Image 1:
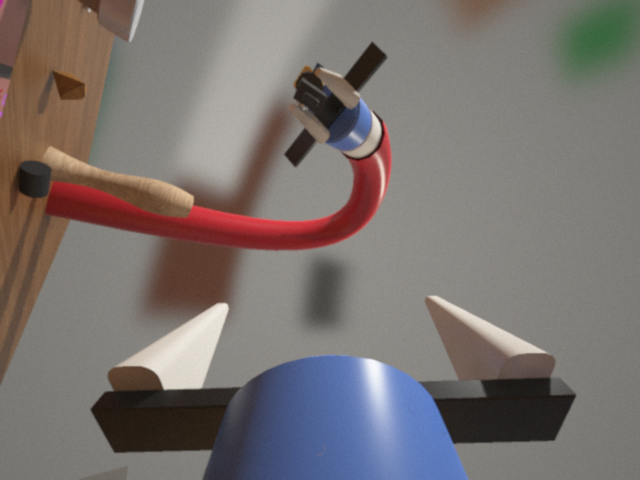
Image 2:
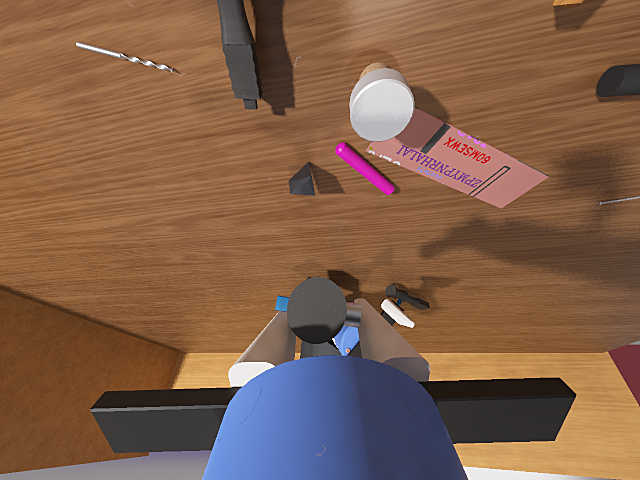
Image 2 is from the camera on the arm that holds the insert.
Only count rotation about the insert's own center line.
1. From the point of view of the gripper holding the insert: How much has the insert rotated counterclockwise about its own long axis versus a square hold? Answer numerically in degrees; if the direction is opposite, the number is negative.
-10.6
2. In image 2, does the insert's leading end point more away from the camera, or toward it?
Away
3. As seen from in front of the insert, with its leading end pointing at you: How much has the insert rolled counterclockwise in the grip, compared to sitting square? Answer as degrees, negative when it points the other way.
+10.6
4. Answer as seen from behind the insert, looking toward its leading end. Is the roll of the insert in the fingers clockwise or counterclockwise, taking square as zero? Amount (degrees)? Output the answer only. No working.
10.6° clockwise
